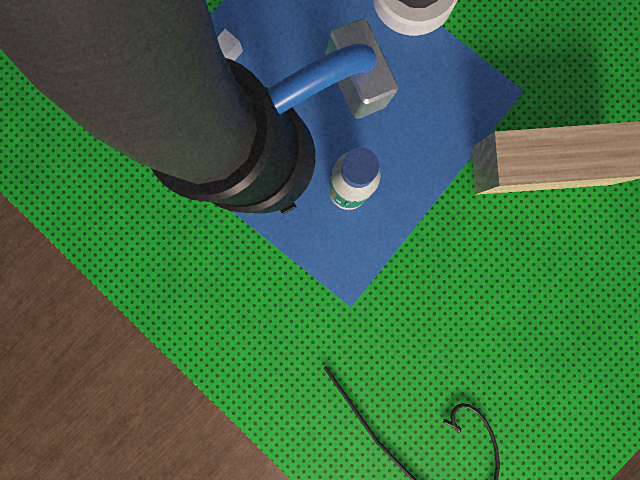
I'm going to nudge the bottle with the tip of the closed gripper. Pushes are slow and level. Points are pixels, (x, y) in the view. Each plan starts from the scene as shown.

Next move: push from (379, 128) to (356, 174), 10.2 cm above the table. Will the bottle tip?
Yes.

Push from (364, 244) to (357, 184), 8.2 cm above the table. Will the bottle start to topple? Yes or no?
Yes
